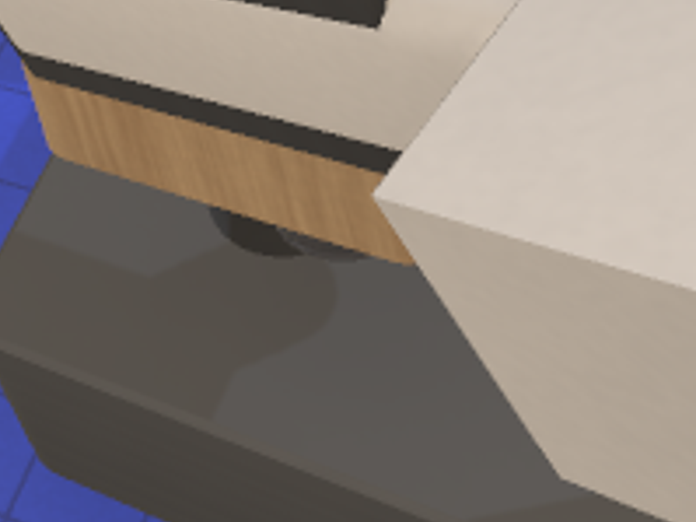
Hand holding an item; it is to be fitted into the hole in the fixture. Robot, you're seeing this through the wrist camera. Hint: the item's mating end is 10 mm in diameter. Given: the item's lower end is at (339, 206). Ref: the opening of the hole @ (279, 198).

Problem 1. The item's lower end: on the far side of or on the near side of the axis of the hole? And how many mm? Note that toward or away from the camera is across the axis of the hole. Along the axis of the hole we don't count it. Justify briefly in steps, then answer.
Leading end at (339, 206), hole at (279, 198)
Gap along the axis ≈ 6.0 mm
Pushed straight in, it lands at (354, 251)
Its miss has a component of 66.6 px to the near side
Scale that way ≈ 11.56 px/mm
Offset = 66.6 / 11.56 = 5.8 mm
=> 5.8 mm to the near side

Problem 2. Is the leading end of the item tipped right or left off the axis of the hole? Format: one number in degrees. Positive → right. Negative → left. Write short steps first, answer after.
Leading end at (339, 206)
10 mm back along its center line: (313, 125)
If it were straight, that would be at (313, 125)
The difference has a component of 0.0 px left
At about 15.28 px/mm, that's 0.0 / 15.28 = 0.0 mm
Its back end leans asin(0.0 / 10) = 0° that way
=> 0

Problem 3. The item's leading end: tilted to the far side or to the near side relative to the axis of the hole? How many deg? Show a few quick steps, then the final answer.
If it were straight, the item would be seen about 34° from end-on
It's seen about 34° from end-on
Its back end leans 34 - 34 = 0°
=> 0 degrees

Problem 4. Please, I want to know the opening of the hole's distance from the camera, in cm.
17.7 cm

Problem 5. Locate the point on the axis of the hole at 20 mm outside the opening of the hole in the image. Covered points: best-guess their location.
(225, 40)

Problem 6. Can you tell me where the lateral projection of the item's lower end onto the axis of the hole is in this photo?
(264, 153)

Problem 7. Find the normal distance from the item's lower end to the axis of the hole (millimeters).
6.9

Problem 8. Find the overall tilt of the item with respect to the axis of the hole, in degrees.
0
